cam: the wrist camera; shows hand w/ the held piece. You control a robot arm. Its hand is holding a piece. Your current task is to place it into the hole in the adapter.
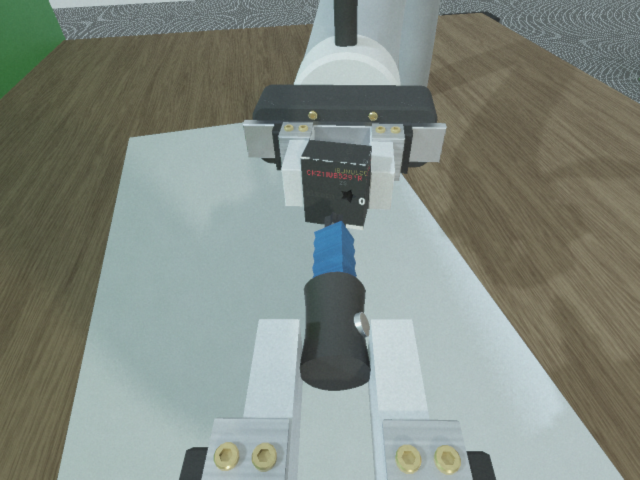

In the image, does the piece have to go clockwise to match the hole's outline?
Yes.
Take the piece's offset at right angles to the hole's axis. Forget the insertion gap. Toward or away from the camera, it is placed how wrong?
Too much toward the camera
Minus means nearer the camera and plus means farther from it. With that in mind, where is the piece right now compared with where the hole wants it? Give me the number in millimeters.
-8.7 mm
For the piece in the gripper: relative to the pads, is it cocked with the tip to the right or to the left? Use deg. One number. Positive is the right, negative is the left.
0
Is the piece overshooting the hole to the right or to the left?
left
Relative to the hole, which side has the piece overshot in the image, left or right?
Left
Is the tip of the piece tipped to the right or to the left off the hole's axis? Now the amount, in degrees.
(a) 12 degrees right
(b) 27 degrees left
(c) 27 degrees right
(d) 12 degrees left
d
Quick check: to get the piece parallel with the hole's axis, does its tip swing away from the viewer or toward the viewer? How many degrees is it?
toward, 3 degrees
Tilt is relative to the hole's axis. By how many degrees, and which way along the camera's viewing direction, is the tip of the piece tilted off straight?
3° away from the camera
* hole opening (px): [348, 195]
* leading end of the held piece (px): [334, 217]
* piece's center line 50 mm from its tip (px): [334, 319]
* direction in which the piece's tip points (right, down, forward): [0.02, -0.69, 0.72]
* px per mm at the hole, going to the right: 2.1
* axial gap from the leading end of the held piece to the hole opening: 27.4 mm
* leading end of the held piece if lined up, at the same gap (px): [336, 234]
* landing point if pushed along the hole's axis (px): [346, 179]
